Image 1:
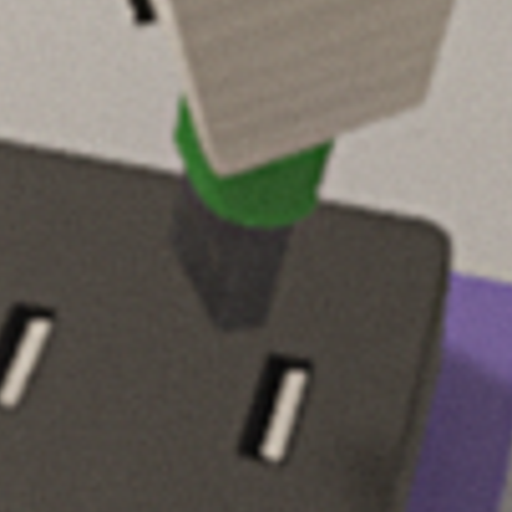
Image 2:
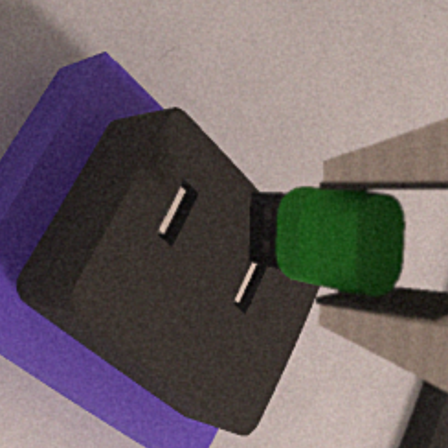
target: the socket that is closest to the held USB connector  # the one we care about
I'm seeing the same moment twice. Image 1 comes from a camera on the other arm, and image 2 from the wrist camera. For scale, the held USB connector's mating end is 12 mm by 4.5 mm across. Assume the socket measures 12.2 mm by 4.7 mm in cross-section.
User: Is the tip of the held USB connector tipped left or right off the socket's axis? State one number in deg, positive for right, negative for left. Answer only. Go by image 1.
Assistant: -13.3
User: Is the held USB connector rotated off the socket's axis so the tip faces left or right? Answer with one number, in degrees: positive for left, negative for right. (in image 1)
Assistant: 13.3
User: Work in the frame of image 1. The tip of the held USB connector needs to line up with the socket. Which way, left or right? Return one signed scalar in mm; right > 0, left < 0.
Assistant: 4.9
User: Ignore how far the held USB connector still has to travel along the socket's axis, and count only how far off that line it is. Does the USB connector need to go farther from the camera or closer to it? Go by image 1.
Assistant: Closer to the camera, by 1.1 mm.
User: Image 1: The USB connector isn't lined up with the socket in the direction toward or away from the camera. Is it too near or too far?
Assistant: Too far
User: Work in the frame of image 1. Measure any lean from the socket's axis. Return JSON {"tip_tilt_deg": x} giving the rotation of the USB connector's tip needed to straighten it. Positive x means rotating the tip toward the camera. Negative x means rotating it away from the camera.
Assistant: {"tip_tilt_deg": -8.9}
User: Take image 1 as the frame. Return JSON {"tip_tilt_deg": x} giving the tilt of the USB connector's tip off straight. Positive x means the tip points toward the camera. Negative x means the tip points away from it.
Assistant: {"tip_tilt_deg": 8.9}
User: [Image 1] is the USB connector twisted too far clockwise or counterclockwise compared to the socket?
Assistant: counterclockwise
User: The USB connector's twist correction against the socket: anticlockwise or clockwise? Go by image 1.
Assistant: The twist correction is clockwise.
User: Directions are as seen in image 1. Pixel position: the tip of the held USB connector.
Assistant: (215, 283)
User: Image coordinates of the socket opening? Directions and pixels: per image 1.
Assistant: (275, 407)
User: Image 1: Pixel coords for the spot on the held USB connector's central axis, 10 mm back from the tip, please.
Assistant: (238, 191)
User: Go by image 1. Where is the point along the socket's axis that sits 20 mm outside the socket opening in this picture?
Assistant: (272, 265)
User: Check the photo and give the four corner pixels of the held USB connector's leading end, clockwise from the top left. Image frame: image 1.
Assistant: (165, 239), (213, 234), (265, 329), (216, 335)
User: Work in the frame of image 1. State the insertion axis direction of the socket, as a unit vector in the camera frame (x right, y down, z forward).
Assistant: [-0.03, 0.61, 0.79]
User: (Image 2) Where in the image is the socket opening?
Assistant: (178, 212)
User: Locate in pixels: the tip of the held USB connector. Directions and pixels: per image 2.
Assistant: (259, 226)
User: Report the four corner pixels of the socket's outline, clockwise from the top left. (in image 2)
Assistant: (184, 178), (199, 193), (172, 247), (156, 233)
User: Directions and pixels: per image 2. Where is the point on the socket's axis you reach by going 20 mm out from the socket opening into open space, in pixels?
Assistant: (257, 211)
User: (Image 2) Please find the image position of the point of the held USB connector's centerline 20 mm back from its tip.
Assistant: (332, 237)
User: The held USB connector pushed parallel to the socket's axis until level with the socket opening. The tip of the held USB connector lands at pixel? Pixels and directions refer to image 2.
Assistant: (194, 226)
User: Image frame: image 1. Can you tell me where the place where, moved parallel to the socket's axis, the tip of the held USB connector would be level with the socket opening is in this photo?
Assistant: (222, 399)
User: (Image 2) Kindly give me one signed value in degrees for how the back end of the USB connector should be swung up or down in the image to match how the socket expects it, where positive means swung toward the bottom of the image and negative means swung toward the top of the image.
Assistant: -4.2°
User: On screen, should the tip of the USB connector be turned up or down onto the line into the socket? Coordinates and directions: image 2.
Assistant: down
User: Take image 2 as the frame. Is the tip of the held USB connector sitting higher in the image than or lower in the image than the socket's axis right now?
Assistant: Lower
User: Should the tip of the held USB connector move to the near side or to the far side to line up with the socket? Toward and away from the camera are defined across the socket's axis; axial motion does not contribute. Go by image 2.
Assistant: Near side
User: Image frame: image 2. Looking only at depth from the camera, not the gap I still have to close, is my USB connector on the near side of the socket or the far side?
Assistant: It's on the far side.
